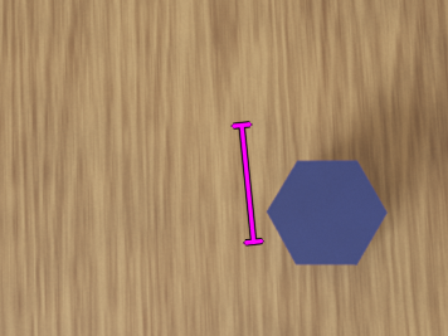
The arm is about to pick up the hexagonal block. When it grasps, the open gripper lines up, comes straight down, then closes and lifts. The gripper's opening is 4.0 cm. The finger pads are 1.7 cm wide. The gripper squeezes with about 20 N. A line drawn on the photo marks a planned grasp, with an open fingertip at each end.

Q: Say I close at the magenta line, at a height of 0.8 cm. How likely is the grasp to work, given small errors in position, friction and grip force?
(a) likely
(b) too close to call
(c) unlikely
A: c
